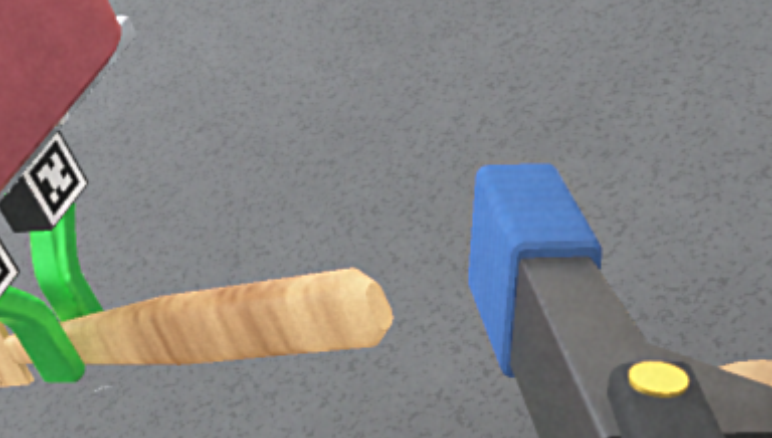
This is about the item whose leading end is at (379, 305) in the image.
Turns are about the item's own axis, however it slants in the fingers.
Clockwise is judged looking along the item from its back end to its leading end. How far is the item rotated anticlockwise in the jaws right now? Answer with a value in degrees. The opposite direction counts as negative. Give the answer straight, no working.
11

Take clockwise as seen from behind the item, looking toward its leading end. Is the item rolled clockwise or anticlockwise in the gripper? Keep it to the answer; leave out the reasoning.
Anticlockwise

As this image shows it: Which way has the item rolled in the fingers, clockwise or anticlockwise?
Clockwise

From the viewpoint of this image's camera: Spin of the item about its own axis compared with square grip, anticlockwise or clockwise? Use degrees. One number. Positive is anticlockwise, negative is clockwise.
-11
